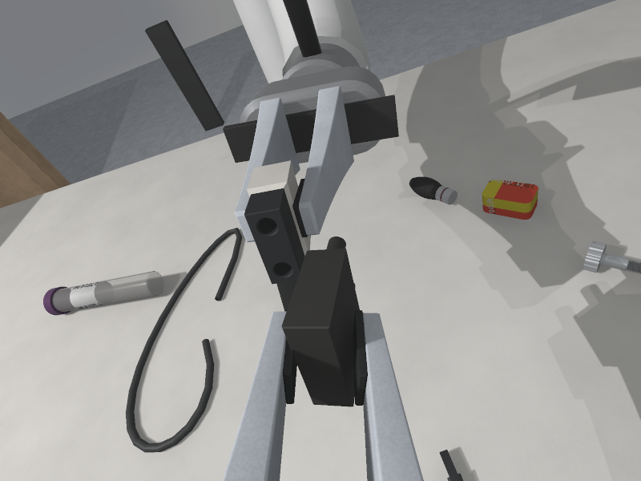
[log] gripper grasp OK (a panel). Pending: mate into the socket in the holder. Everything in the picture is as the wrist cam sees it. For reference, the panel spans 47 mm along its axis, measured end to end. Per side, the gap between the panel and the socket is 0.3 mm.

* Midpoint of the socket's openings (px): [275, 249]
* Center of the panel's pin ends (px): [342, 264]
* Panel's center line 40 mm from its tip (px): [324, 351]
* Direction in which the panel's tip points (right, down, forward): [0.18, -0.61, 0.77]
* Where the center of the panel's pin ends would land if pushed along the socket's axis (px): [342, 260]
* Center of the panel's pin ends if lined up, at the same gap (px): [274, 252]
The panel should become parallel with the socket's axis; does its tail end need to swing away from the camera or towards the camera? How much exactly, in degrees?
Towards, 2°
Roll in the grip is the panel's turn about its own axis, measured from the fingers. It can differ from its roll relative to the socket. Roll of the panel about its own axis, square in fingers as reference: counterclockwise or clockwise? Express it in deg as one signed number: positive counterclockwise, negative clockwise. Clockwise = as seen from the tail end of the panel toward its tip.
+13
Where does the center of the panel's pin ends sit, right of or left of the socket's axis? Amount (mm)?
Right, 25.9 mm
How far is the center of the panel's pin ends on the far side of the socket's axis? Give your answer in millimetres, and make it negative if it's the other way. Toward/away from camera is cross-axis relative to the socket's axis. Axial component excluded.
+3.5
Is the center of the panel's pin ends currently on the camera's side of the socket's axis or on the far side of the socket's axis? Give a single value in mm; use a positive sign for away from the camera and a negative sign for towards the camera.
+3.5
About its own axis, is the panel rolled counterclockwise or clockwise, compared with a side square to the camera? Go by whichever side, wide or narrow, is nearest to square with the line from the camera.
Counterclockwise
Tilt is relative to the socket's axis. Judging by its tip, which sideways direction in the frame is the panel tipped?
Right
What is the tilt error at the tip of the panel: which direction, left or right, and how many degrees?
Right, 9°
